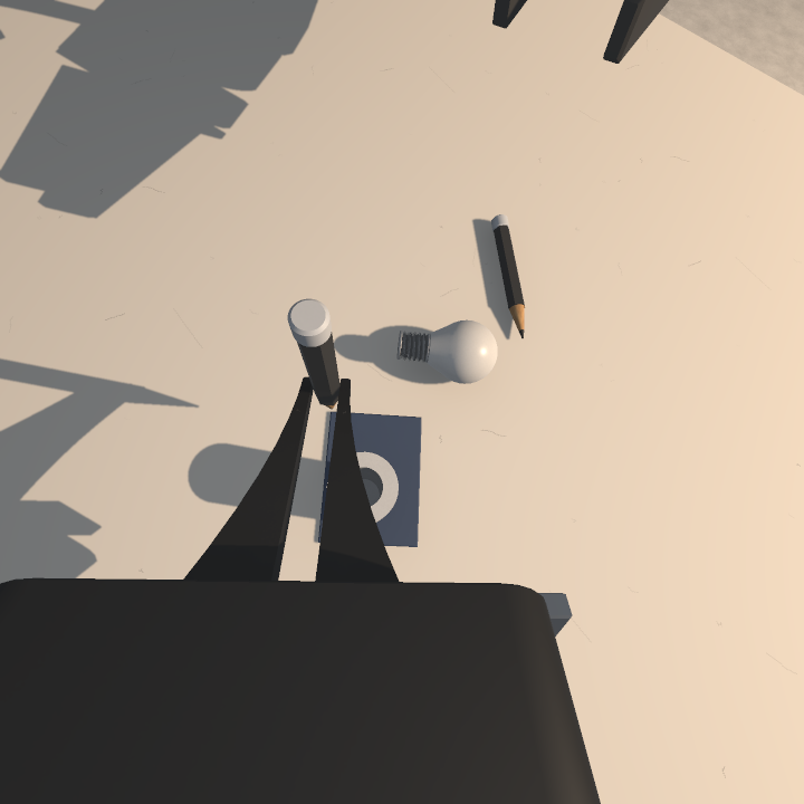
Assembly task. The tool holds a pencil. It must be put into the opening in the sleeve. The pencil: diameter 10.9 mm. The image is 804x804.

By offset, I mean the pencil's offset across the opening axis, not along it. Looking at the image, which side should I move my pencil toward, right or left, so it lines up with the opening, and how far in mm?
Right, 14.9 mm
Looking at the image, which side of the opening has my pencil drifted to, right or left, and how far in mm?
Left, 14.9 mm
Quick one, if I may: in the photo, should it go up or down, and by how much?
Down, 35.0 mm
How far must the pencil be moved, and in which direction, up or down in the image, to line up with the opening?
35.0 mm down
